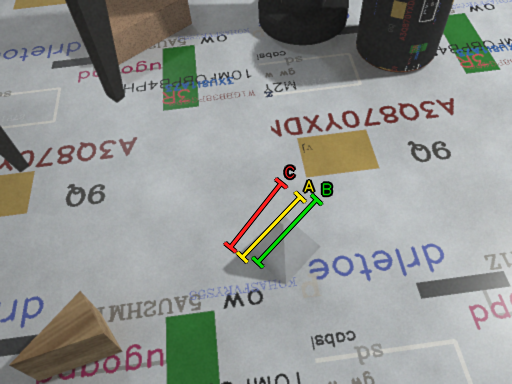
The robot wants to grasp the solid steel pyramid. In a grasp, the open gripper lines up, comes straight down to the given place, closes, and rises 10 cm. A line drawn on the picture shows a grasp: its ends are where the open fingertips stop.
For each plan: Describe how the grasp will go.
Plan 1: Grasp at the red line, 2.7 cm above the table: The fingers miss it, and close on air.
